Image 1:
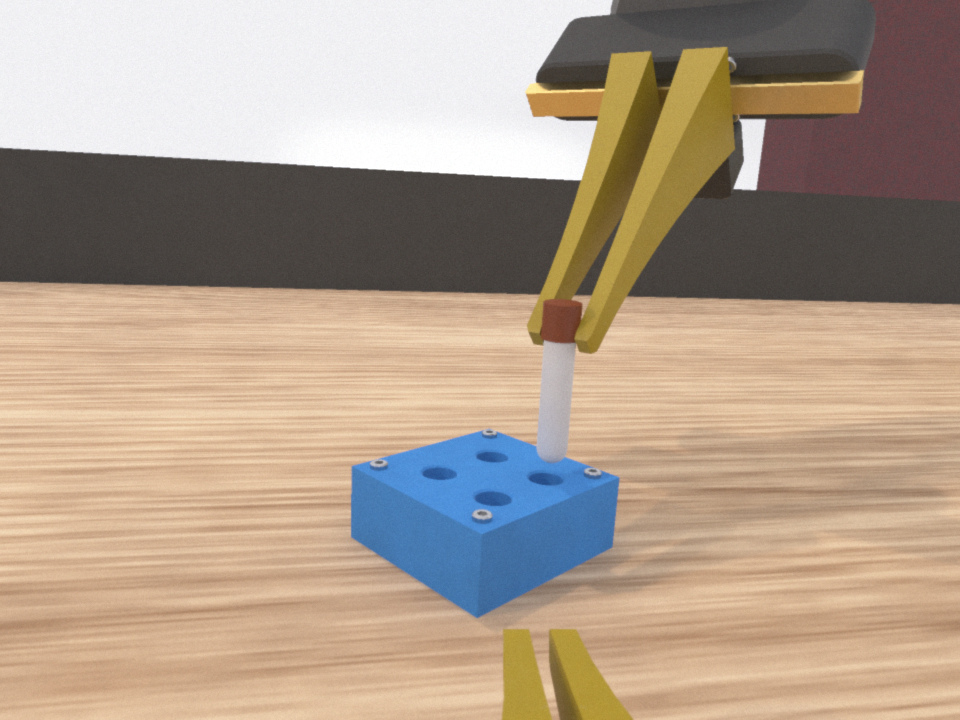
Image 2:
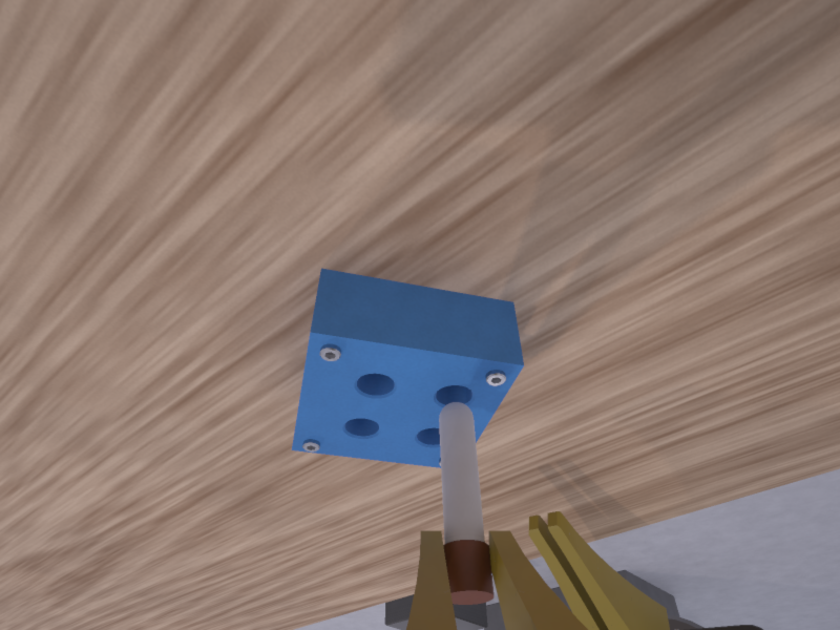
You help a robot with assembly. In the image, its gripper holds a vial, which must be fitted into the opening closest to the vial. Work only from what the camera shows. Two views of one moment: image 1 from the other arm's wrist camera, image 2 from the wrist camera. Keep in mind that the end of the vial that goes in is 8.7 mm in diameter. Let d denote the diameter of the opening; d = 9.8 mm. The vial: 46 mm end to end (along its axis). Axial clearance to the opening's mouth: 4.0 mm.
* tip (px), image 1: (550, 461)
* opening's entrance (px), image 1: (546, 477)
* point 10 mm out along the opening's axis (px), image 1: (548, 444)
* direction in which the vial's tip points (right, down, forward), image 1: [-0.04, 0.96, 0.26]
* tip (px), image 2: (455, 404)
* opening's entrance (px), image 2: (454, 397)
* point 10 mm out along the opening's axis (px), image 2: (456, 430)
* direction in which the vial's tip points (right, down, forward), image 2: [-0.01, -0.76, 0.65]
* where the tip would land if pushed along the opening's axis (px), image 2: (454, 392)
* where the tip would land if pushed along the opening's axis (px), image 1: (549, 474)
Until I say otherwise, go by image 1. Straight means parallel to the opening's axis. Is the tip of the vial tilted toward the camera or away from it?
away
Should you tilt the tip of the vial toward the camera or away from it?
toward
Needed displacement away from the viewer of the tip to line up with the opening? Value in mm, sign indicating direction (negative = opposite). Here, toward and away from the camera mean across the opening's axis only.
-2.3
